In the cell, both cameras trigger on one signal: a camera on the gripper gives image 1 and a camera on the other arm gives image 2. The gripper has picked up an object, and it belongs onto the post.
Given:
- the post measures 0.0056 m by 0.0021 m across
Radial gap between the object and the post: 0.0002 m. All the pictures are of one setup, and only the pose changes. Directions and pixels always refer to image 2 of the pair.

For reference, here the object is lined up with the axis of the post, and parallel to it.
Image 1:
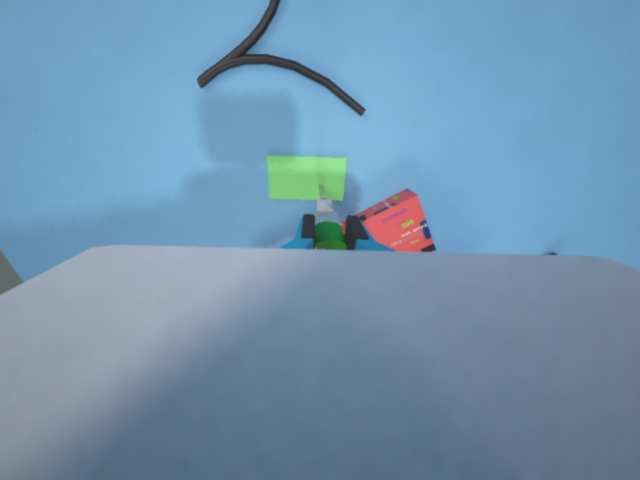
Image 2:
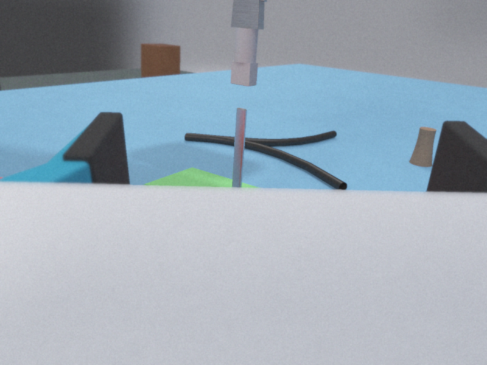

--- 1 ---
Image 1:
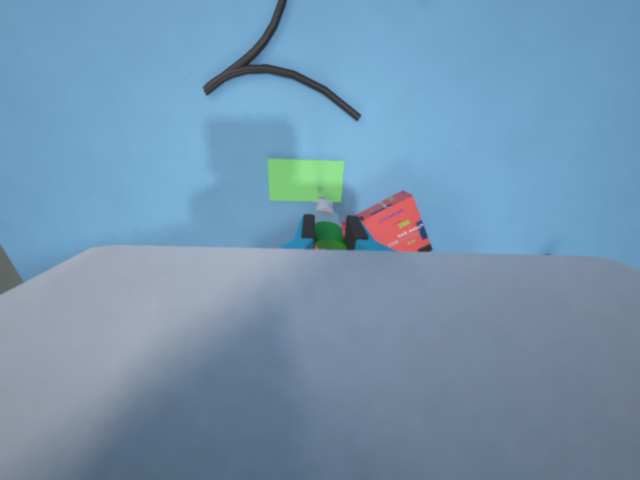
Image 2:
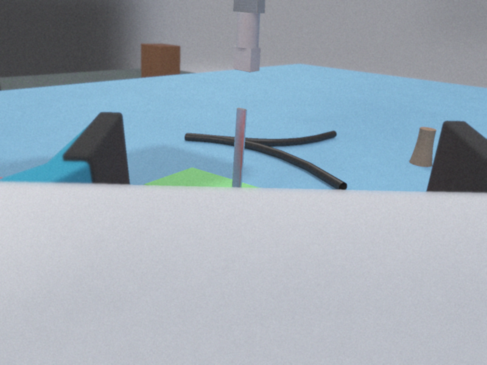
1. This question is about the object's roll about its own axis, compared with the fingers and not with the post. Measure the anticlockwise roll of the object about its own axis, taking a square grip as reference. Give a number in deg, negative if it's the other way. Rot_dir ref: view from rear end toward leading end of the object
-9

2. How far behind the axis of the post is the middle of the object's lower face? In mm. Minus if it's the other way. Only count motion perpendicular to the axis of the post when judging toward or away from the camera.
-0.9

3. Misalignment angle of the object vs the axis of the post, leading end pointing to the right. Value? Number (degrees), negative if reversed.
2

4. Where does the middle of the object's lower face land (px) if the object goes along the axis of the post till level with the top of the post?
(243, 108)

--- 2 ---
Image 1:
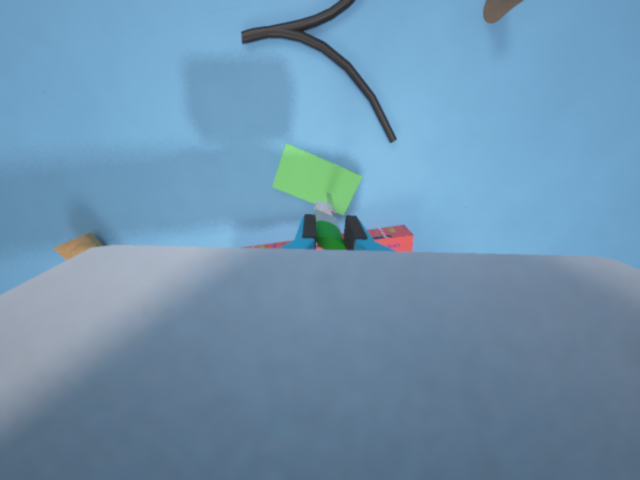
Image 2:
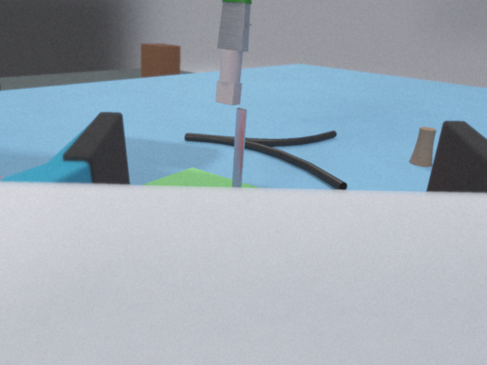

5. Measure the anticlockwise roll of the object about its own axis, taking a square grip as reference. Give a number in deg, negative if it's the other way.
-22

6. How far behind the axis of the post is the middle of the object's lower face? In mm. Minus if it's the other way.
5.0

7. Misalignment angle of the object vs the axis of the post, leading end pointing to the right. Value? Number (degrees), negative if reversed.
-2

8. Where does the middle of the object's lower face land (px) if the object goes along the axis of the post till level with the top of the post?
(227, 105)

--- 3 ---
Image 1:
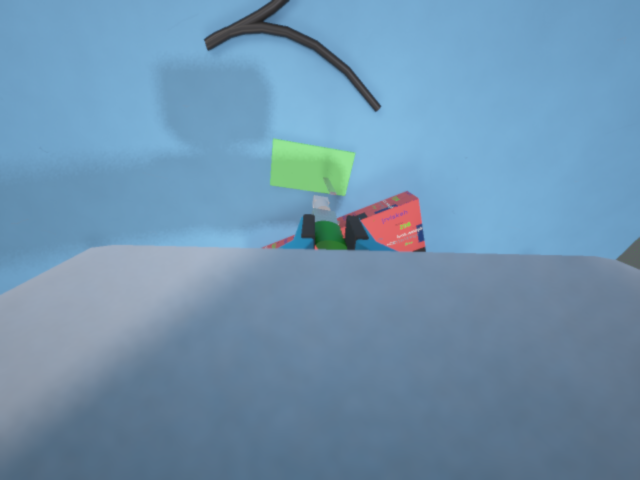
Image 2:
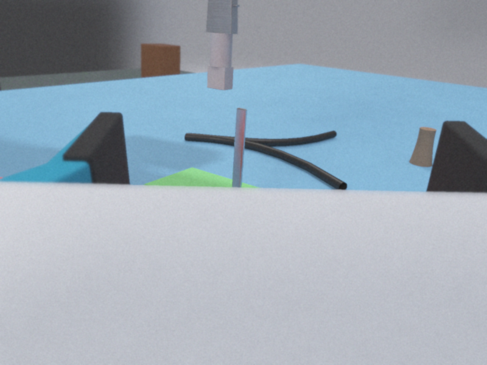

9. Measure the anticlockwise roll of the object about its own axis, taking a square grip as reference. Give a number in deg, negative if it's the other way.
-9

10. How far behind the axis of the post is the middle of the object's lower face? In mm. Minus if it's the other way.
2.4

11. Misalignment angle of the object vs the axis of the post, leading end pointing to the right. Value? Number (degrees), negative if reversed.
1

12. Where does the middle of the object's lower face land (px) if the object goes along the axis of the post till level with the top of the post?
(218, 105)

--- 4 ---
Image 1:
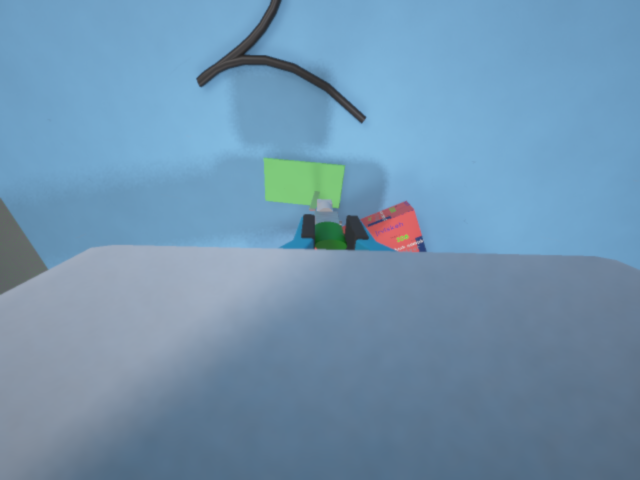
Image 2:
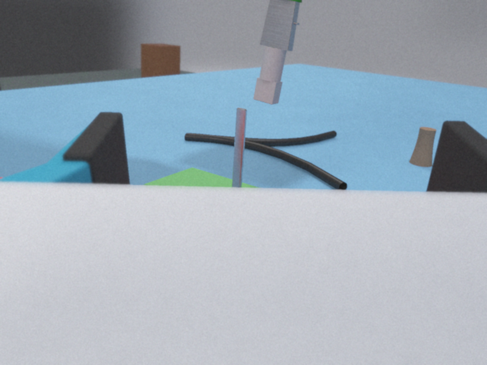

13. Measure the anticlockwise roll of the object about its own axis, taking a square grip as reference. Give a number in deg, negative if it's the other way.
0

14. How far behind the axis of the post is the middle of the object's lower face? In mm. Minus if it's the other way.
1.5

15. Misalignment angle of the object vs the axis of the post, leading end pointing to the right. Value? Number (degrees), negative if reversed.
-6

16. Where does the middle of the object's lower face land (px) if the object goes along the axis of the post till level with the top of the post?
(265, 109)

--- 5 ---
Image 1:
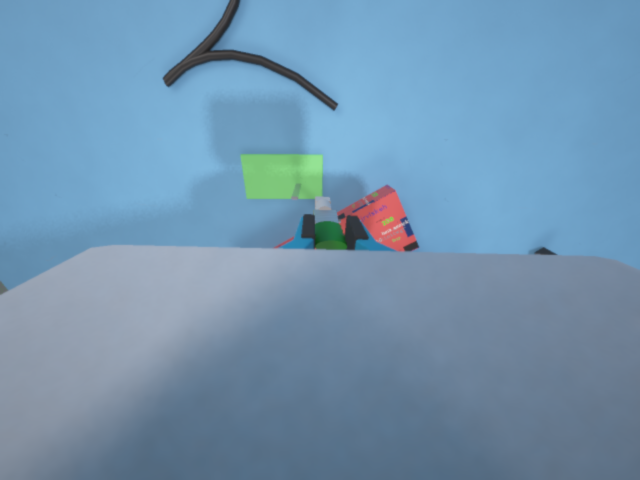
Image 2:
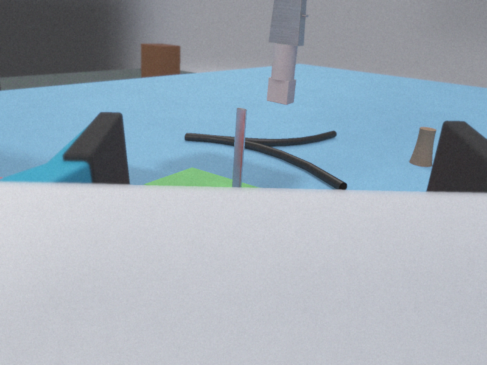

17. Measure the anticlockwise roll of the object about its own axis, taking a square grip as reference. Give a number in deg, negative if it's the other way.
0

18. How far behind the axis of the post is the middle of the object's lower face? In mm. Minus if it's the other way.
-11.1

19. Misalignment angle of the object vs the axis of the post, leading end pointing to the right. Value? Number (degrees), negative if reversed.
0

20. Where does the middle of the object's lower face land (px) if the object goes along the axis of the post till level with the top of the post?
(278, 116)
